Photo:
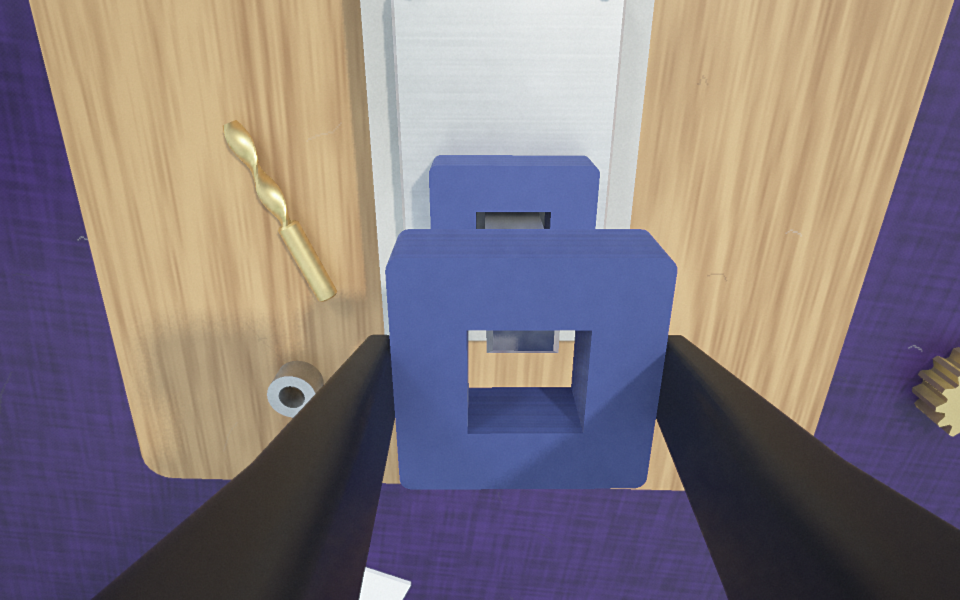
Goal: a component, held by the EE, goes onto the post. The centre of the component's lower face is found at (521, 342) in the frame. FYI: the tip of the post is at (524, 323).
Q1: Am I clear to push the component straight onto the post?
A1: Yes. It's lined up and straight, so slide it straight on.
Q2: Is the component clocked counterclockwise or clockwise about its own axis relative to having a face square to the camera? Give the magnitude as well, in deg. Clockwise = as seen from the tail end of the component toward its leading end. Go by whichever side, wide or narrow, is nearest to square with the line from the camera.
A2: clockwise, 9°
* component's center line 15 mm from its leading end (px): (527, 382)
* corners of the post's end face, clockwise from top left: (493, 295), (556, 295), (553, 350), (492, 350)
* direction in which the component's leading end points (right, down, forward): [-0.01, -0.41, 0.91]
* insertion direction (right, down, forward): [-0.01, -0.41, 0.91]
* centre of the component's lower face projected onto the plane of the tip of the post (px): (518, 321)
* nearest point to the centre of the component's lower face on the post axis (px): (527, 344)
